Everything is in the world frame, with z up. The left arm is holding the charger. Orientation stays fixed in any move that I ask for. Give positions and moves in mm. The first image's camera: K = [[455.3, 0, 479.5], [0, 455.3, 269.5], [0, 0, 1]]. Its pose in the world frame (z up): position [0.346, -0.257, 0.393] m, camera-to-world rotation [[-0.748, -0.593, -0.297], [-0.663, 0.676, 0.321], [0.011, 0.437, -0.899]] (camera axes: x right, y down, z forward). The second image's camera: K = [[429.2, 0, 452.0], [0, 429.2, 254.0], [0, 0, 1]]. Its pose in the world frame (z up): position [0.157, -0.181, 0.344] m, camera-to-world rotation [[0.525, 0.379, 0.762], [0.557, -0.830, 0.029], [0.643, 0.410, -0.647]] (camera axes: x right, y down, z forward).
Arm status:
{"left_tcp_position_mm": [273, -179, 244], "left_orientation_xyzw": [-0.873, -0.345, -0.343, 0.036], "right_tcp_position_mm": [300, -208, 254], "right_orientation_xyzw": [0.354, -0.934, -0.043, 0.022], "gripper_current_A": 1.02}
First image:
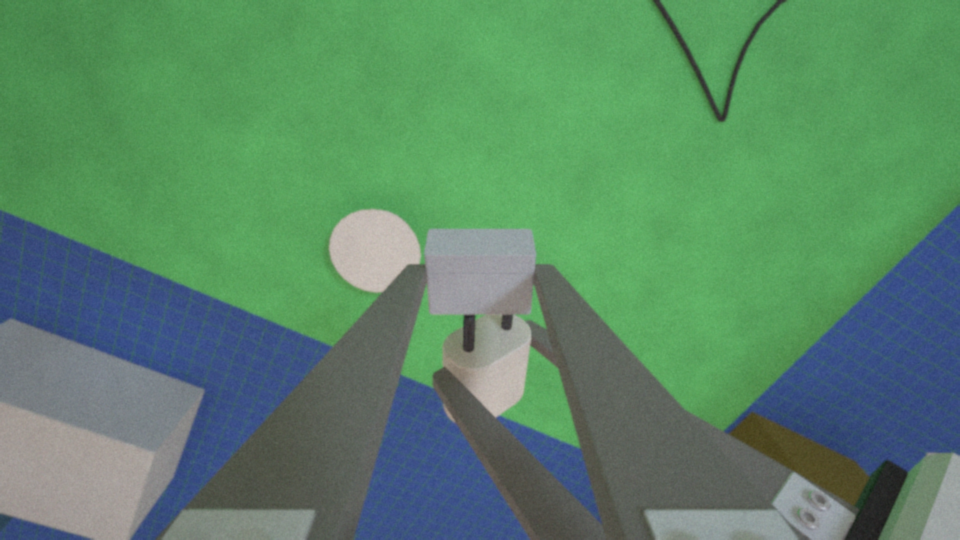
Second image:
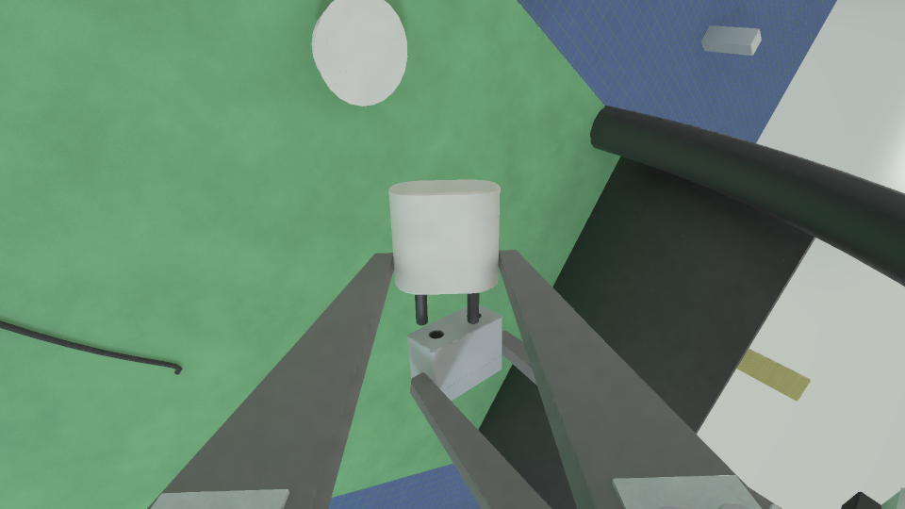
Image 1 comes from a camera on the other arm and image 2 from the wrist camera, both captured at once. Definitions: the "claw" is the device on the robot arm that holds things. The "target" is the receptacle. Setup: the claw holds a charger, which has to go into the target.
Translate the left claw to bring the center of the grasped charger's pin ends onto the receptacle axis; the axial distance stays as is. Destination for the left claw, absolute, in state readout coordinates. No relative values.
[276, -177, 244]
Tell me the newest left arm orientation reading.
[-0.873, -0.345, -0.343, 0.036]
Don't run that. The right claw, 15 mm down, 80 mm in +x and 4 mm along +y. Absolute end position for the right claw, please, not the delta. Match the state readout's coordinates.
[380, -204, 239]
